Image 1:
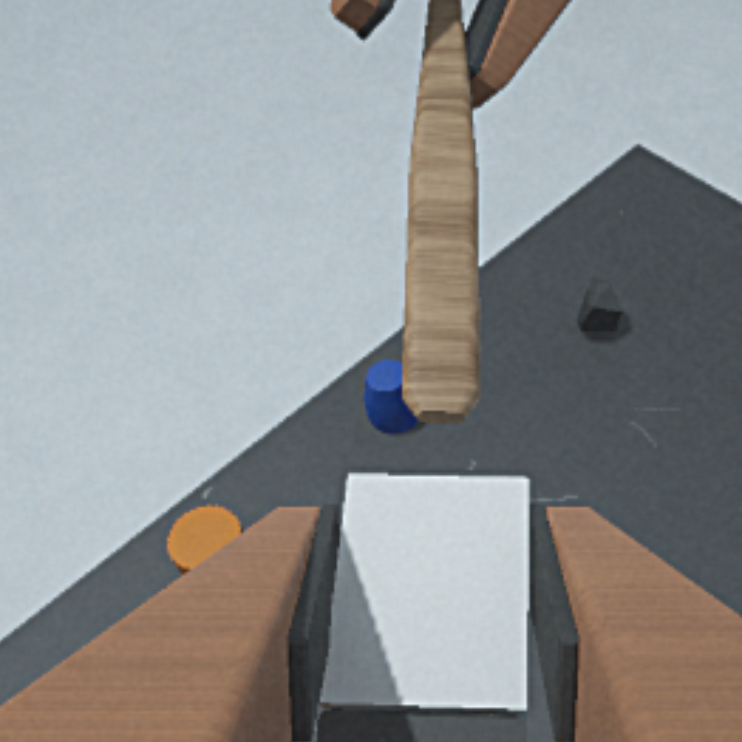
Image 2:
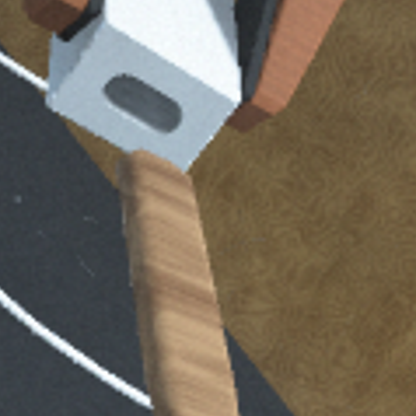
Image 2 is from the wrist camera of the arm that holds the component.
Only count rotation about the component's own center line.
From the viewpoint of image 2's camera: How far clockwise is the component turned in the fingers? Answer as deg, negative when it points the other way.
30
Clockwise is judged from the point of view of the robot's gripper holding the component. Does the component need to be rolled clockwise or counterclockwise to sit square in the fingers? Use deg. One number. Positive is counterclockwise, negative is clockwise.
30
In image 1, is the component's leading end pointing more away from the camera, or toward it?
Toward
